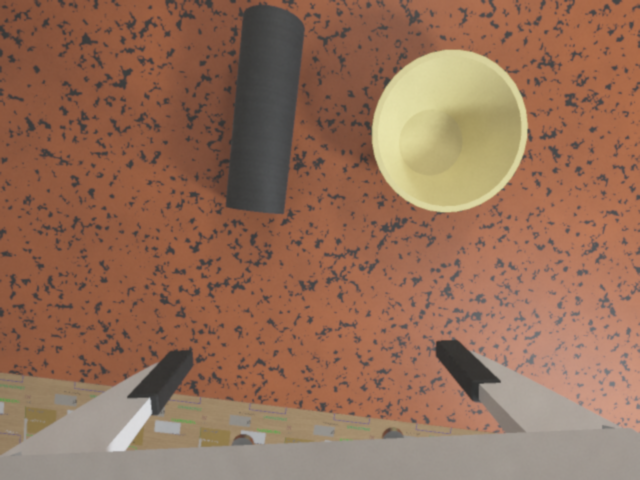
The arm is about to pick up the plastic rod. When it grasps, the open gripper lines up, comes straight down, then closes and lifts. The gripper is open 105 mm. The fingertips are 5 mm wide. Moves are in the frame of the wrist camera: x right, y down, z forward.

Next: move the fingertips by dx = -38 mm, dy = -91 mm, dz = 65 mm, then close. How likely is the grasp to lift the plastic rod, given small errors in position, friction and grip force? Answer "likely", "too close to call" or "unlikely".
likely
